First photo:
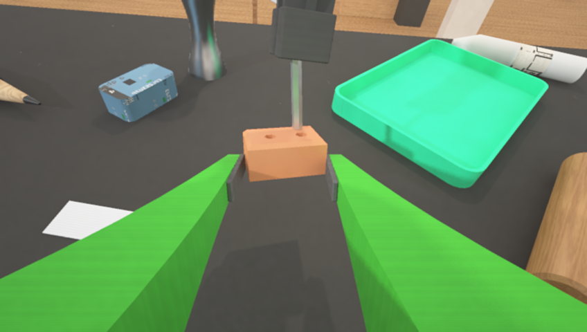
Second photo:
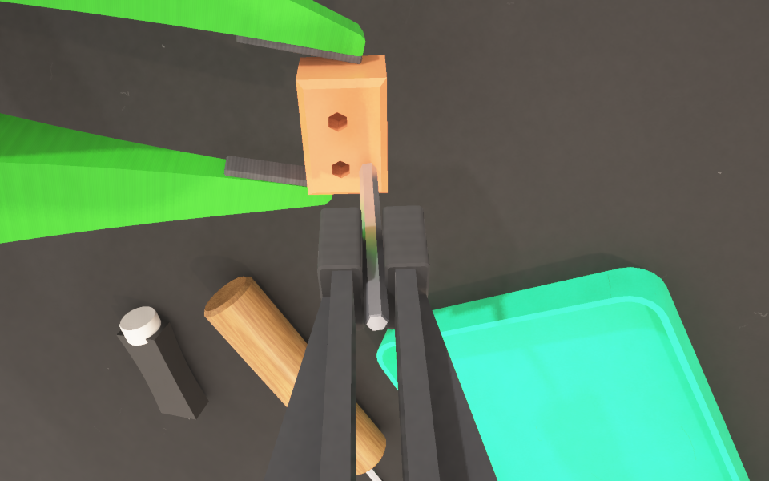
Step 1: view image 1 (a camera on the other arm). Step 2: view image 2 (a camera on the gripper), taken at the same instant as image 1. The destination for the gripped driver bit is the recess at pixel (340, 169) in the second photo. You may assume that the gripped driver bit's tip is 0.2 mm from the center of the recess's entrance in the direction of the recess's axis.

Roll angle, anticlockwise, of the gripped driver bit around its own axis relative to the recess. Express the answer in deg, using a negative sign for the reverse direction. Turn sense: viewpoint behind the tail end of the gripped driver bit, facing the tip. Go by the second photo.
-23.4

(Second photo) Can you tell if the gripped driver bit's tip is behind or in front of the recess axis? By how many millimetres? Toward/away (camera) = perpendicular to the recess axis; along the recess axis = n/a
0 mm

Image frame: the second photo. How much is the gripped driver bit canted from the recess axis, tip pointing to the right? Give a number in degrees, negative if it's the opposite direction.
-0.9

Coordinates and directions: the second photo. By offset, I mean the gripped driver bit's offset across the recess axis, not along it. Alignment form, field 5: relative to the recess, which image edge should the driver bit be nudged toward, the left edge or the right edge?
Left edge

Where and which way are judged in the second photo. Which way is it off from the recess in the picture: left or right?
Right

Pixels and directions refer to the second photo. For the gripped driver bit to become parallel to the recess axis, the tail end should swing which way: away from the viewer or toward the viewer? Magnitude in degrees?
Away, 2.5°

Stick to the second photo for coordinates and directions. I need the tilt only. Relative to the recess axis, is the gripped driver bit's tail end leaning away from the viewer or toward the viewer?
Toward
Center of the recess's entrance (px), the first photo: (301, 134)
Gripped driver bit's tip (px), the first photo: (297, 128)
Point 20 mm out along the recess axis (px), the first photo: (302, 89)
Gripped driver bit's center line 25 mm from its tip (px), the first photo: (296, 73)
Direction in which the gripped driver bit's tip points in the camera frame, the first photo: [0.03, 0.91, 0.42]
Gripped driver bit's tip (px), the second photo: (368, 169)
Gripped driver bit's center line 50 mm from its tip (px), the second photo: (375, 291)
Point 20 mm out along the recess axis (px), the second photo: (338, 213)
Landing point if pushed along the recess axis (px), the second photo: (368, 169)
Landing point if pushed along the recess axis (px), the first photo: (297, 129)

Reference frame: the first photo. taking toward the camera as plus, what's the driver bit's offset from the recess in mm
-7 mm

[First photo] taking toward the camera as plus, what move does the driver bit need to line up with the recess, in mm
+7 mm
